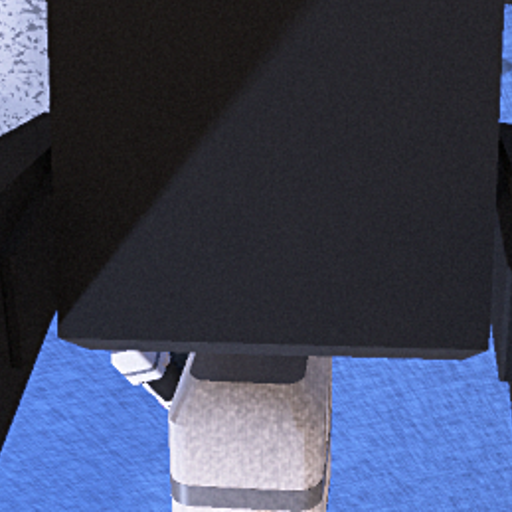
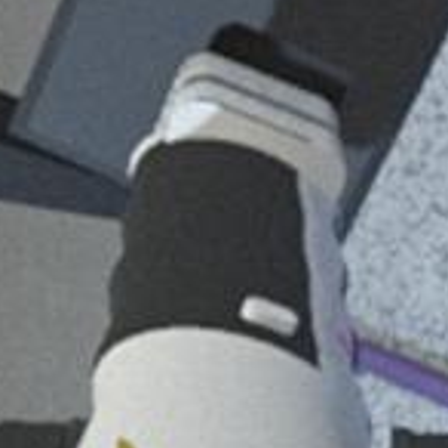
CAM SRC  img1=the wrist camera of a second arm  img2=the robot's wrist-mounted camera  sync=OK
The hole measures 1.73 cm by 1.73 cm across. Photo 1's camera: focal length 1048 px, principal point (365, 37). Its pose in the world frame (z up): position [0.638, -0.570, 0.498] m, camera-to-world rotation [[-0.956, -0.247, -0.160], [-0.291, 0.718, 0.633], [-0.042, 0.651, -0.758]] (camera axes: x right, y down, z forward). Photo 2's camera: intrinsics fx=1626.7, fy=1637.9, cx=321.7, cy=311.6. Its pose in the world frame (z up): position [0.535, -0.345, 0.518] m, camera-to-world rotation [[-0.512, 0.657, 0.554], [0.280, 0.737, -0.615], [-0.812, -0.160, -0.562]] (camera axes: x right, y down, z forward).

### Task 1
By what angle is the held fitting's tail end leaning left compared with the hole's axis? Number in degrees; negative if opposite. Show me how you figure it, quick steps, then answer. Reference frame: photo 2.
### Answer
Tip at (236, 138)
50 mm back along its center line: (234, 337)
If it were straight, that would be at (174, 311)
The difference has a component of 66.0 px right
At about 12.94 px/mm, that's 66.0 / 12.94 = 5.1 mm
Its tail end leans asin(5.1 / 50) = 6° that way, so its tip points left
So: -6
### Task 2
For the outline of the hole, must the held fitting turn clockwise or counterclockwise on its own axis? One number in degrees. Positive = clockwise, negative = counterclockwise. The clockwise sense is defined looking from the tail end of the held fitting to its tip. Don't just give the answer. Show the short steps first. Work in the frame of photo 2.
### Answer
Across its tip, its midline runs from (180, 116) to (291, 160)
Matched to the hole, that would run from (181, 114) to (290, 162)
So it's rolled about 2° counterclockwise
So: 2
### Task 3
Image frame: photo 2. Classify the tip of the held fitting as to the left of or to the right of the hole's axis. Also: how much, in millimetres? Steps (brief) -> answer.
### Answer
Tip at (236, 138), hole at (261, 116)
Gap along the axis ≈ 10.6 mm
Pushed straight in, it lands at (245, 113)
Its miss has a component of 16.5 px left
Scale that way ≈ 8.97 px/mm
Offset = 16.5 / 8.97 = 1.8 mm
So: left, 1.8 mm
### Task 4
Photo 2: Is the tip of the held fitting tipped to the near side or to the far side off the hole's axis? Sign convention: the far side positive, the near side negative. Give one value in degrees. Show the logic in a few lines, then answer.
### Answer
Tip at (236, 138)
50 mm back along its center line: (234, 337)
If it were straight, that would be at (174, 311)
The difference has a component of 6.2 px to the far side
At about 11.98 px/mm, that's 6.2 / 11.98 = 0.5 mm
Its tail end leans asin(0.5 / 50) = 1° that way, so its tip points to the near side
So: -1
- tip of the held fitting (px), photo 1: (253, 349)
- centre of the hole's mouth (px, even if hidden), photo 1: (259, 254)
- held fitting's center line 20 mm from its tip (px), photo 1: (255, 497)
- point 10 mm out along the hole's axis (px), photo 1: (259, 336)
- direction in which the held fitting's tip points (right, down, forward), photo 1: [0.02, -0.96, -0.28]
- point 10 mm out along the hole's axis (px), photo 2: (254, 140)
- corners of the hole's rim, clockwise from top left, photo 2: (222, 13), (365, 81), (299, 216), (160, 151)
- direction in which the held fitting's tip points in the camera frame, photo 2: [-0.05, -0.40, 0.91]
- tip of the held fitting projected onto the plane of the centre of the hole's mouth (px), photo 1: (253, 260)
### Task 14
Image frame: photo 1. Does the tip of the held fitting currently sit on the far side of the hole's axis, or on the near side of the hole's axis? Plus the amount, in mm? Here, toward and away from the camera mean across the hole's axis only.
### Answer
near side, 1.7 mm
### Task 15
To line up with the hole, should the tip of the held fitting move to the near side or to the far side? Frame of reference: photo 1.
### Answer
far side
